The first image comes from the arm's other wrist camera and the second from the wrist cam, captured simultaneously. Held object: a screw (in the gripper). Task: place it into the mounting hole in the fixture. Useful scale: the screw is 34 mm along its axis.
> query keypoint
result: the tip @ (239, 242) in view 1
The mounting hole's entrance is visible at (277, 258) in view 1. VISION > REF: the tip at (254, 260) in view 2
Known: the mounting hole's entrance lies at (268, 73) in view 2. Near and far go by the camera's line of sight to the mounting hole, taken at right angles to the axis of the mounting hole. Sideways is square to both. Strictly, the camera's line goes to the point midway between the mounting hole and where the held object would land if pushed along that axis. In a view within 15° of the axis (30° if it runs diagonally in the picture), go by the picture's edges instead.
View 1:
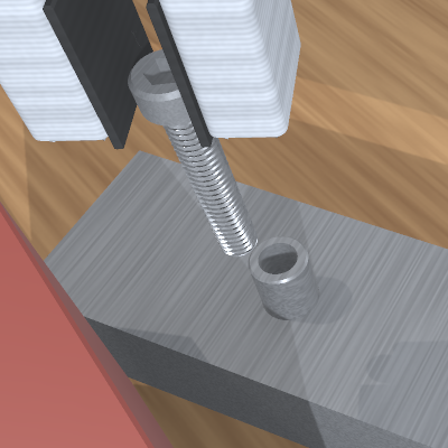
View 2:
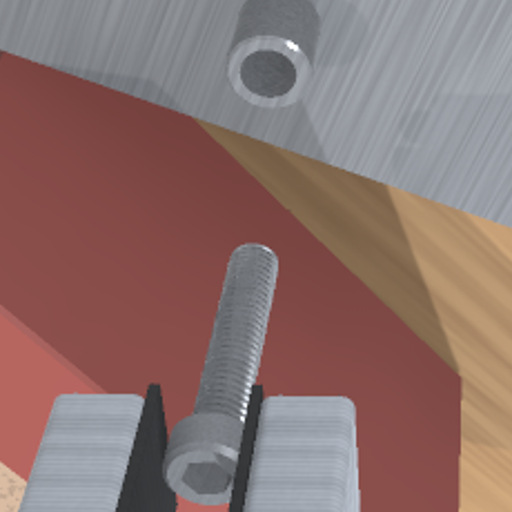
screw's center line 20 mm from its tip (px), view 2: (228, 380)
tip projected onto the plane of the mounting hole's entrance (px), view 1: (269, 318)
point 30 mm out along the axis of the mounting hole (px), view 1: (236, 139)
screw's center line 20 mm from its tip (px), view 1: (199, 151)
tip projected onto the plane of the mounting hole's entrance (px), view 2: (275, 157)
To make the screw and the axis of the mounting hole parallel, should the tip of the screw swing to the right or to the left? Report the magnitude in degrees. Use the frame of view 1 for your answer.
left, 1°
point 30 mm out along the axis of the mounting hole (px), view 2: (234, 220)
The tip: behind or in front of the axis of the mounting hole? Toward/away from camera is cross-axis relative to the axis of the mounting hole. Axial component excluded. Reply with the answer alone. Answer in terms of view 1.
in front
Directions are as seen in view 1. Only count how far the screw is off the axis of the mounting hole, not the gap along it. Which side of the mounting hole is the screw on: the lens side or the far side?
the lens side
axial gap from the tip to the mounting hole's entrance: 21 mm
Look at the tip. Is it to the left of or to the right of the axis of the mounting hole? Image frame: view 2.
right
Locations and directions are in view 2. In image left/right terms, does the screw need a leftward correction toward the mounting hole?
Yes
